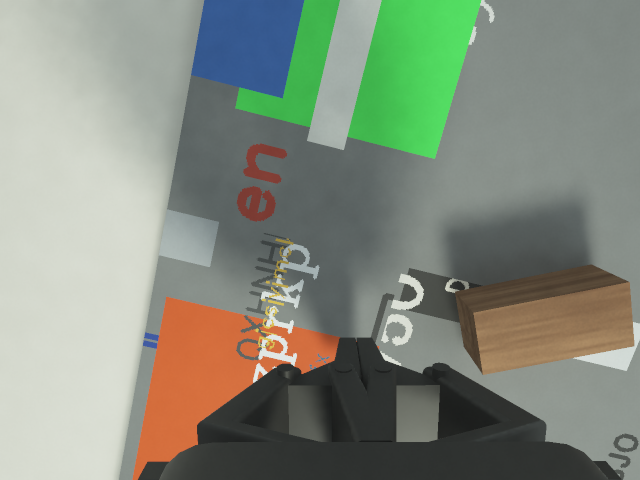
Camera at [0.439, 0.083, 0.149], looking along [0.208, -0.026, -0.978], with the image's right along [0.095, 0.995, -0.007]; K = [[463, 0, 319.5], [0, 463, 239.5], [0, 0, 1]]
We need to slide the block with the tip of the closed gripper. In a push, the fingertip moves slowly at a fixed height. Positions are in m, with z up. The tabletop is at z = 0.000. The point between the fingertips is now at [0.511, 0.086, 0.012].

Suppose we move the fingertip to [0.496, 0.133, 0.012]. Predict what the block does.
It slides, and turns clockwise by about 10° (seen from above).

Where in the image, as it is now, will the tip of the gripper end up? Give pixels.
[502, 313]
